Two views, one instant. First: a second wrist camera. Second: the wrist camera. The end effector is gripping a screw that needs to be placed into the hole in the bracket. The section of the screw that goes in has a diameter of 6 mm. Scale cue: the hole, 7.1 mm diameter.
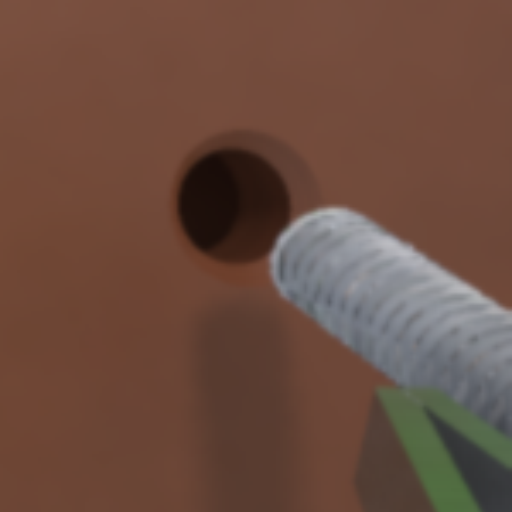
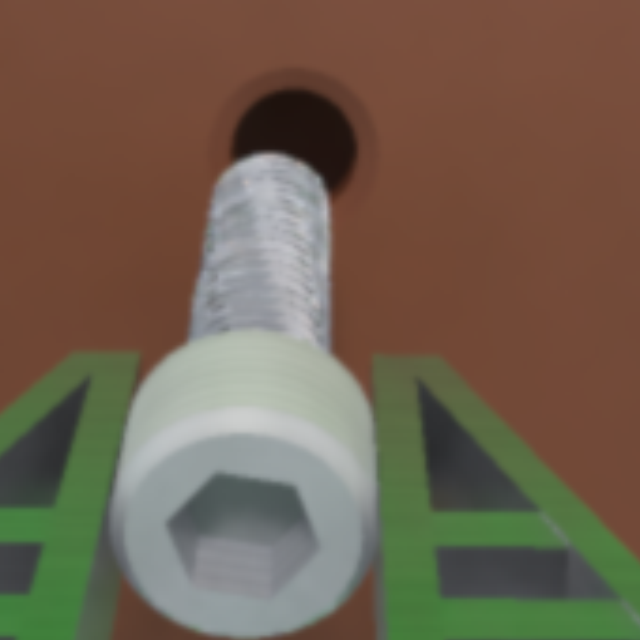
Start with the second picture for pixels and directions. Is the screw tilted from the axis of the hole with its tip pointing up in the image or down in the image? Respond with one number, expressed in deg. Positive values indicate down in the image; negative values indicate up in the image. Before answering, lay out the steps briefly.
Tip at (270, 206)
20 mm back along its center line: (249, 462)
If it were straight, that would be at (257, 279)
The difference has a component of 190.9 px down in the image
At about 28.18 px/mm, that's 190.9 / 28.18 = 6.8 mm
Its back end leans asin(6.8 / 20) = 20° that way, so its tip points up in the image
Final answer: -20
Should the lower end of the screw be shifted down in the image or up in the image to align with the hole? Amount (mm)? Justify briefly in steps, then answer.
Tip at (270, 206), hole at (293, 154)
Gap along the axis ≈ 8.1 mm
Pushed straight in, it lands at (273, 187)
Its miss has a component of 33.2 px down in the image
Scale that way ≈ 18.41 px/mm
Offset = 33.2 / 18.41 = 1.8 mm
Final answer: Up, 1.8 mm
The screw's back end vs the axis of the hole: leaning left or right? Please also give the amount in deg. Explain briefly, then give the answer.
Tip at (270, 206)
20 mm back along its center line: (249, 462)
If it were straight, that would be at (257, 279)
The difference has a component of 8.5 px left
At about 27.56 px/mm, that's 8.5 / 27.56 = 0.3 mm
Its back end leans asin(0.3 / 20) = 1° that way, so its tip points right
Final answer: Left, 1 deg
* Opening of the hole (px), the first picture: (246, 208)
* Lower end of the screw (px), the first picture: (322, 255)
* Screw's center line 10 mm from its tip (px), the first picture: (459, 354)
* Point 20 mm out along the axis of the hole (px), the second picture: (290, 200)
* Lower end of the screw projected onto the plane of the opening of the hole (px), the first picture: (229, 238)
